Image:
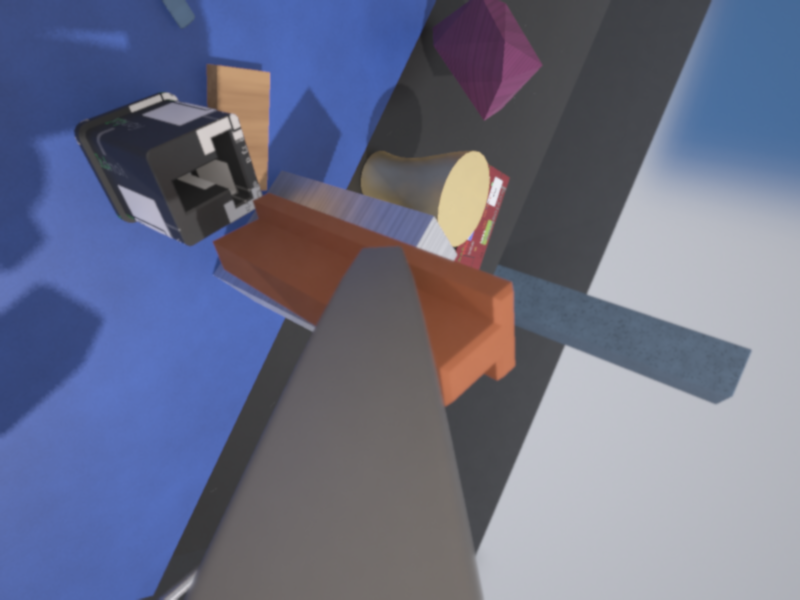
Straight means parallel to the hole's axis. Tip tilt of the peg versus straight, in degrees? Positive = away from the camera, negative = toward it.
+9°
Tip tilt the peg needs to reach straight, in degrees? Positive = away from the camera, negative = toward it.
-9°
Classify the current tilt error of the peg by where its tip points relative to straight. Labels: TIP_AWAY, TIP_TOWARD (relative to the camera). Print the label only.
TIP_AWAY
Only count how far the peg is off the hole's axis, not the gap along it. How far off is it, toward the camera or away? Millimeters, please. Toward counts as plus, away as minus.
-13.0 mm
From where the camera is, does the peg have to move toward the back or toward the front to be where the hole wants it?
front
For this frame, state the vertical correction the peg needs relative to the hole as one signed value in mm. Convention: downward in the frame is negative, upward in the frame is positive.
+13.6 mm
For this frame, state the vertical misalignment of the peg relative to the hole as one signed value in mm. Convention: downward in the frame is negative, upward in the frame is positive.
-13.6 mm
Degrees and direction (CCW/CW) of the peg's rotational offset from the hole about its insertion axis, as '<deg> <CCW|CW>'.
2 CW
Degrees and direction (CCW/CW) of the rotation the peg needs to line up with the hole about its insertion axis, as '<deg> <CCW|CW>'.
2 CCW
